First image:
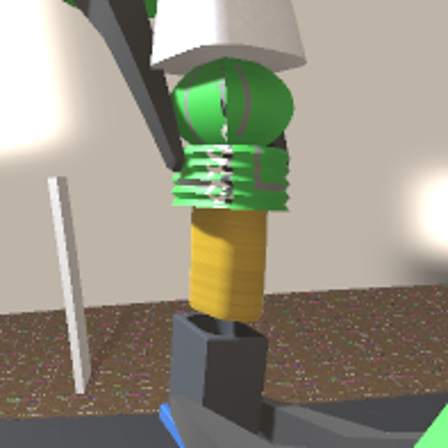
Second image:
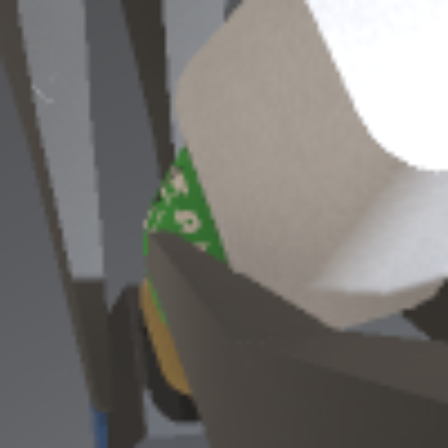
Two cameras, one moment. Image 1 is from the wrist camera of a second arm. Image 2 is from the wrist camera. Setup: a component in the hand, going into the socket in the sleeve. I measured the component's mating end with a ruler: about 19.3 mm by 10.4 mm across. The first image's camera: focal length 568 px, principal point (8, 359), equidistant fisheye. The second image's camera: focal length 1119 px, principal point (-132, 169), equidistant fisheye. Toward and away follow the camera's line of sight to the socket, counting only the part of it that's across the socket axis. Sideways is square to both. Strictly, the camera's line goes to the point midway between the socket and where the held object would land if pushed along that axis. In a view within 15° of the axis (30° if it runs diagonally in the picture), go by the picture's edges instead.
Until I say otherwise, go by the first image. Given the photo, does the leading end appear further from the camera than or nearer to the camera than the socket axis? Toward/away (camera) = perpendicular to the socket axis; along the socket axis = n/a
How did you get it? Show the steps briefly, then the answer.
The first image: leading end at (224, 311), socket at (218, 324)
The second image: leading end at (184, 331), socket at (182, 356)
Let g be the gap along the axis, d the offset away from the first image's camera, and s the offset to the right in the first image
s ≈ 1.1 mm
In the first image it looks 2.7 mm out along the axis: 0.97 g + 0.23 d = 2.7
In the second image it looks 2.8 mm out along the axis: 0.39 g - 0.83 d - 0.4 s = 2.8
Solving: g = 3.3 mm, d = -2.3 mm
Answer: nearer
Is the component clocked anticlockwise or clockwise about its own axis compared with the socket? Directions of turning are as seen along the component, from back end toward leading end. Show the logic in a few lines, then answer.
Across its leading end, its midline runs from (204, 312) to (243, 310)
Matched to the socket, that would run from (202, 312) to (246, 311)
So it's rolled about 10° anticlockwise
Answer: anticlockwise
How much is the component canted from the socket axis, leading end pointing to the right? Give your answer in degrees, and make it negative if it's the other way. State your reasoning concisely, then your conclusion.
Leading end at (224, 311)
50 mm back along its center line: (226, 65)
If it were straight, that would be at (226, 65)
The difference has a component of 0.0 px to the right
At about 5.0 px/mm, that's 0.0 / 5.0 = 0.0 mm
Its back end leans asin(0.0 / 50) = 0° that way
Answer: 0
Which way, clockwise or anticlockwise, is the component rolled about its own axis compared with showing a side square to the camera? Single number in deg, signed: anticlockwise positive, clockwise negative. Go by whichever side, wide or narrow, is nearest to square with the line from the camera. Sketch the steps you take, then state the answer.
Across its leading end, its midline runs from (204, 312) to (243, 310)
Square to the camera, that would run from (200, 309) to (248, 313)
So it's rolled about 34° anticlockwise
Answer: 34
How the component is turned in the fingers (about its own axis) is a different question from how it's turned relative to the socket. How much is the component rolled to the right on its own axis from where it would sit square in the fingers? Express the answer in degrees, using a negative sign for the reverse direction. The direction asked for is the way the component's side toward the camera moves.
10
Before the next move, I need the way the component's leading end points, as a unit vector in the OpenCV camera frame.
[0.03, 0.96, 0.29]
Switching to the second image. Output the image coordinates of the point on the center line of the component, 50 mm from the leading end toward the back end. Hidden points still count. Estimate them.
(317, 171)
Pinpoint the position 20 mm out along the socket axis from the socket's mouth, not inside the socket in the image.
(224, 309)
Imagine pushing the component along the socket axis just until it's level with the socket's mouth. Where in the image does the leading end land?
(178, 338)
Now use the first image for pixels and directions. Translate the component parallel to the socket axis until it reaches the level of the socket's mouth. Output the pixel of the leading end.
(223, 327)
